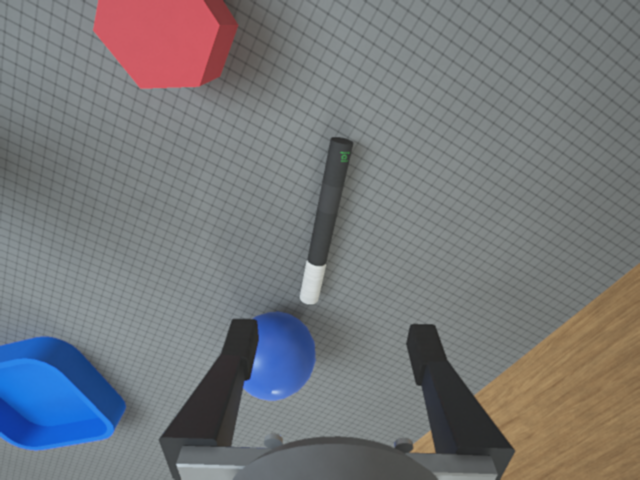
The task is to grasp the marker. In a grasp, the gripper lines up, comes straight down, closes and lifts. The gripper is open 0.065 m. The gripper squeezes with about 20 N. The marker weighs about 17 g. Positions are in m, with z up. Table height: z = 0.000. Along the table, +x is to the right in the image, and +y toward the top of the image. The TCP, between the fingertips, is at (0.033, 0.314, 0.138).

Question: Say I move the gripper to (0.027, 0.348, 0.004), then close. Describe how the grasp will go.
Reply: It's held firmly, and lifts cleanly.

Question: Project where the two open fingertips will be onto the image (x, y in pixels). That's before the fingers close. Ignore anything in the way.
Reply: (276, 157) and (368, 159)

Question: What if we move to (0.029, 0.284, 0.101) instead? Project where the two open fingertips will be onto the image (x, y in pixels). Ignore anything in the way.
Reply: (266, 321) and (381, 324)

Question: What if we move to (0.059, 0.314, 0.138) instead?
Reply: (316, 330) and (465, 335)

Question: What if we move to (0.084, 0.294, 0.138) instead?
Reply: (370, 363) and (510, 367)

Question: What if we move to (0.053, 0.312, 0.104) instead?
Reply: (307, 286) and (432, 289)

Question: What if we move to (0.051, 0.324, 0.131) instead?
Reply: (299, 302) and (447, 307)

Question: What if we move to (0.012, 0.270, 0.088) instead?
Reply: (243, 323) and (348, 326)

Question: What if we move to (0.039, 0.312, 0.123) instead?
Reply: (276, 311) and (413, 315)

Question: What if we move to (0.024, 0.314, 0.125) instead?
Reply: (242, 309) and (381, 313)
